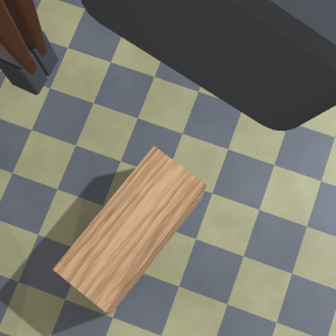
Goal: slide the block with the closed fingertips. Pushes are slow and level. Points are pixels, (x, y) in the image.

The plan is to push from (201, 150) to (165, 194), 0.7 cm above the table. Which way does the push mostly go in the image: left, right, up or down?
down

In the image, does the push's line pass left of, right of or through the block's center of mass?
Through it

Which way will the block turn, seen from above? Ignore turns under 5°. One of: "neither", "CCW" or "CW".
neither
